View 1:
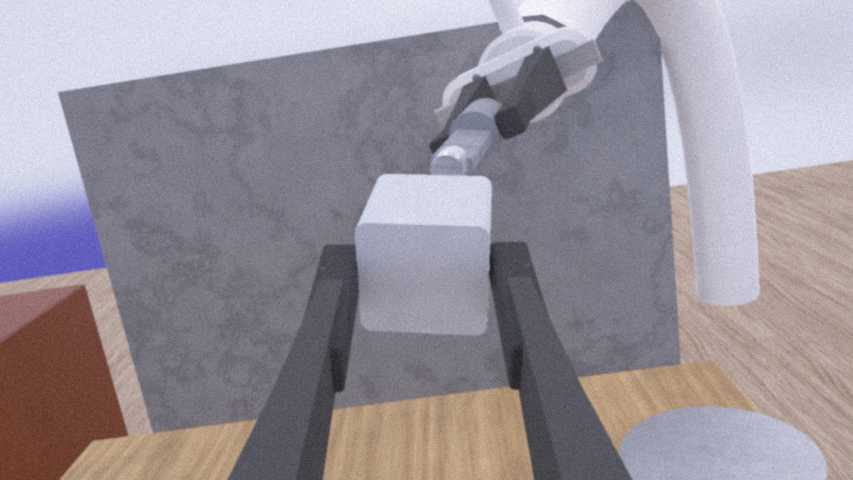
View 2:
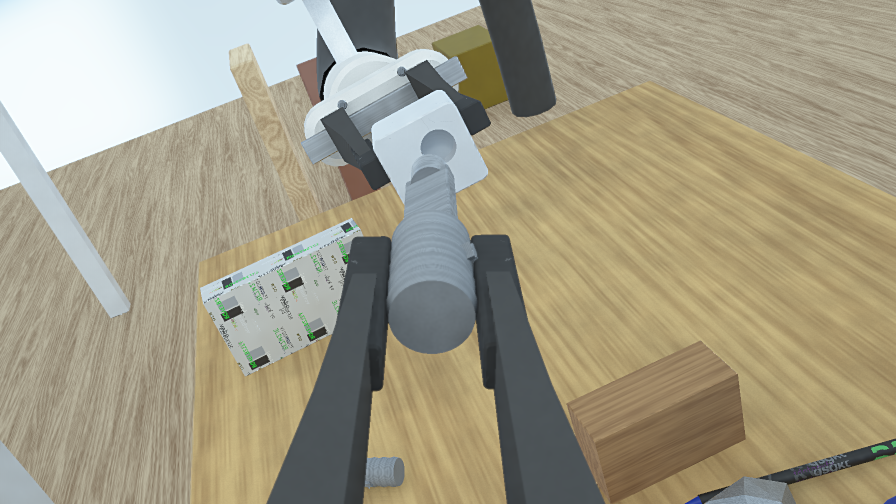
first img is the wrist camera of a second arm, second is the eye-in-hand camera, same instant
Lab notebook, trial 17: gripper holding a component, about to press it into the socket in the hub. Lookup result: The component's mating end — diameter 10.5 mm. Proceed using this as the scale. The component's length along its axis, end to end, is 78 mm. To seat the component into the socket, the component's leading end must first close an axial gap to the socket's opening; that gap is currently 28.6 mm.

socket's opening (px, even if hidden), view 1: (419, 214)
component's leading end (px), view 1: (446, 171)
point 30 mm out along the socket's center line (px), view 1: (430, 174)
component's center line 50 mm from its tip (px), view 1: (475, 134)
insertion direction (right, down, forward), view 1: [-0.11, 0.43, -0.89]
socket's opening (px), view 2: (438, 147)
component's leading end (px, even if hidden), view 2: (429, 170)
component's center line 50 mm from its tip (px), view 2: (430, 251)
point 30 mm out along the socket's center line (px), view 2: (448, 168)
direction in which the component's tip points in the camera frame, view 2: [-0.02, -0.46, 0.89]
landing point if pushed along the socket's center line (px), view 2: (422, 150)
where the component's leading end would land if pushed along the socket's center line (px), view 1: (438, 209)

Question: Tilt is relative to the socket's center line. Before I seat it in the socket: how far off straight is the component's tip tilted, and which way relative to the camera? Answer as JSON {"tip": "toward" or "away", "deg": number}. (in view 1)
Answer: {"tip": "toward", "deg": 3}

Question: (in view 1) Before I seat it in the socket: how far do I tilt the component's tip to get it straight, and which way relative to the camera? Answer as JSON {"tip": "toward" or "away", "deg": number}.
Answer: {"tip": "away", "deg": 3}

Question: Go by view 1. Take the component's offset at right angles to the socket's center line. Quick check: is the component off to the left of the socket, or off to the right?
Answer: It's off to the right.

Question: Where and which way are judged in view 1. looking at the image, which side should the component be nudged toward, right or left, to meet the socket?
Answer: left

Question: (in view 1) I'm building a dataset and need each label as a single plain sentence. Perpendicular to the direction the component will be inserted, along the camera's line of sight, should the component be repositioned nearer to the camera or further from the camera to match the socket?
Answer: It should be repositioned further from the camera.

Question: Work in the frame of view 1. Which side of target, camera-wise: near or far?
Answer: Near.

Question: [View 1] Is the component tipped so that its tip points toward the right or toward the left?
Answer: Its tip points toward the left.

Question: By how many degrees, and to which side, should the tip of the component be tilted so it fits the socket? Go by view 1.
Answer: 9° to the right
